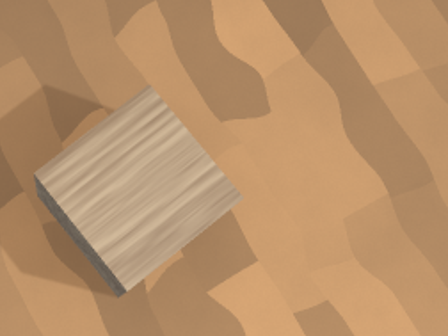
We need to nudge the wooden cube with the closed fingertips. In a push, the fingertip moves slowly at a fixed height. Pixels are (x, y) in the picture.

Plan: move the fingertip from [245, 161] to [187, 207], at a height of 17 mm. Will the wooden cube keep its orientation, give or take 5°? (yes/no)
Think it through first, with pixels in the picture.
In the picture, it goes mostly left.
The center of mass is at [133, 196]. Projected to the push's height, it's at [131, 200].
The push's line passes below the center of mass.
Pushing left, below the center of mass, turns it clockwise.
Answer: no
